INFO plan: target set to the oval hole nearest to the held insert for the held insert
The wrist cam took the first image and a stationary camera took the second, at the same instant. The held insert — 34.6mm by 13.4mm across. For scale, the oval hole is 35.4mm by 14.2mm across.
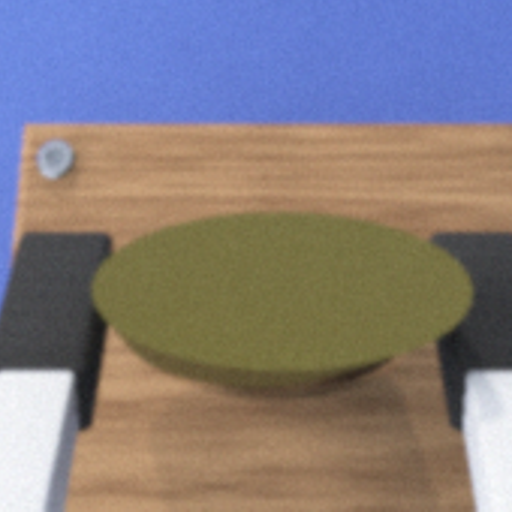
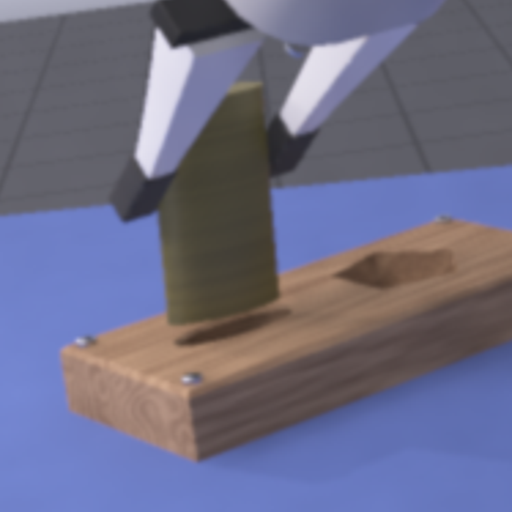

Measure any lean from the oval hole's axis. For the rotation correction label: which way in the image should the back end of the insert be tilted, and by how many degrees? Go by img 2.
Left, 3°

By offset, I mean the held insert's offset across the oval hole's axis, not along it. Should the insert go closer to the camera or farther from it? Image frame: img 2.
Farther

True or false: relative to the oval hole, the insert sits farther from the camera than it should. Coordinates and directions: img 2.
False

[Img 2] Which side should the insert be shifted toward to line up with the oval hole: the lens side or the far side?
the far side

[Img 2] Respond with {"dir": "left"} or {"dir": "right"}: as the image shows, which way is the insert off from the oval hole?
{"dir": "left"}

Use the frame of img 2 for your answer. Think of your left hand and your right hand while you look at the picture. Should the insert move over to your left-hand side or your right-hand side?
It should move over to the right-hand side.

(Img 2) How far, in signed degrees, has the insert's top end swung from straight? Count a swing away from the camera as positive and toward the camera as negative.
+2°

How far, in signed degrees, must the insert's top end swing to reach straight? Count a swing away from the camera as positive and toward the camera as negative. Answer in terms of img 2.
-2°
